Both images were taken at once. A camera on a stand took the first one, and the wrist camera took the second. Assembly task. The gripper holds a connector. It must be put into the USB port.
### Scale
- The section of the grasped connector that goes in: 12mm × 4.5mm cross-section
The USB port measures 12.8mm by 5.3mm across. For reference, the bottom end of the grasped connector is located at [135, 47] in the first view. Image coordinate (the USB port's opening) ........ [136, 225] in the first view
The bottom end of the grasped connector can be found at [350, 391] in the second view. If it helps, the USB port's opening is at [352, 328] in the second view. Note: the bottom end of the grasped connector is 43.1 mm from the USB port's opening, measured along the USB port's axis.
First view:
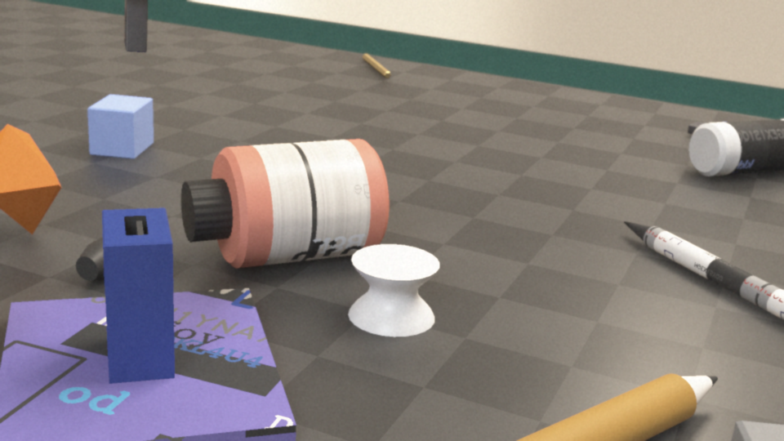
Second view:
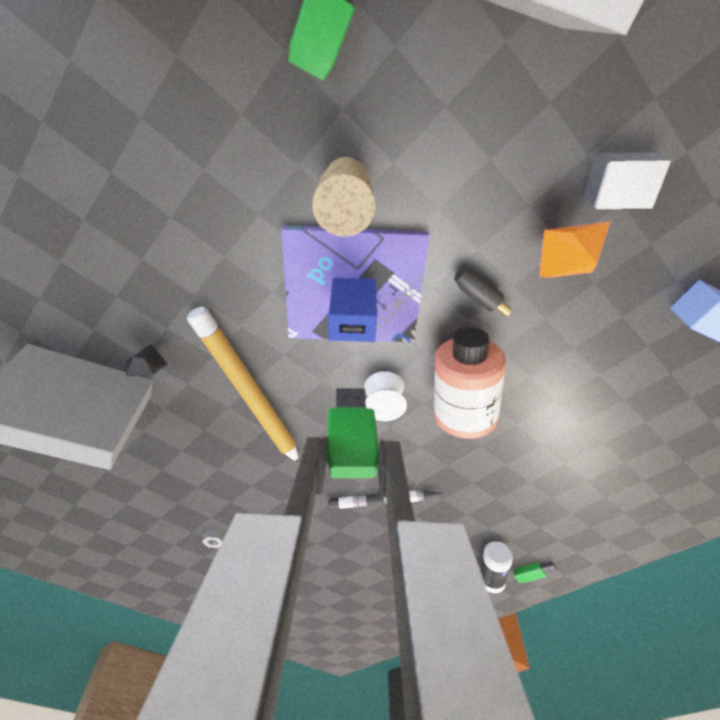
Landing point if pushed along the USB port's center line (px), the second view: [352, 330]
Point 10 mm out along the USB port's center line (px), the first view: [134, 186]
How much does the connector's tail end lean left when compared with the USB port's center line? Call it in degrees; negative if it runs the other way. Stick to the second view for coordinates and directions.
-3
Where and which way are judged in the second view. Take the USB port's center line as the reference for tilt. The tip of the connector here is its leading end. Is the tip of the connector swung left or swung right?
It's swung left.
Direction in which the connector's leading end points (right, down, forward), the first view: [-0.10, 0.95, 0.31]
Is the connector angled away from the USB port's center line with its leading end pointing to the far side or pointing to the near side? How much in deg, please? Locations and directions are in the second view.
3 deg to the near side
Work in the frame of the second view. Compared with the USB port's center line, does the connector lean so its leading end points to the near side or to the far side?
Near side
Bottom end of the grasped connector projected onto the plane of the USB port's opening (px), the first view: [140, 224]
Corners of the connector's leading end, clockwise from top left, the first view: [124, 43], [144, 44], [147, 52], [125, 51]
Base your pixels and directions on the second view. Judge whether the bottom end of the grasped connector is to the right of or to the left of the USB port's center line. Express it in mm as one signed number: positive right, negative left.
0.1
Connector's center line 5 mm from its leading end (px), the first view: [135, 25]
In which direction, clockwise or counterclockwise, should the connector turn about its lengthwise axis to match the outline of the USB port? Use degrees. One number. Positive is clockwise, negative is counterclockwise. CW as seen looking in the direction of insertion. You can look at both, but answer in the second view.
0
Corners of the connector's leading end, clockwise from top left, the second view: [336, 387], [365, 387], [365, 395], [335, 395]
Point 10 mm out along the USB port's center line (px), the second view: [352, 341]
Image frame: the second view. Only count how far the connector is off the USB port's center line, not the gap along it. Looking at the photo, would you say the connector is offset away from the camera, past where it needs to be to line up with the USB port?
Yes
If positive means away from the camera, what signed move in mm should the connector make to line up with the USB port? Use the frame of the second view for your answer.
-1.1 mm
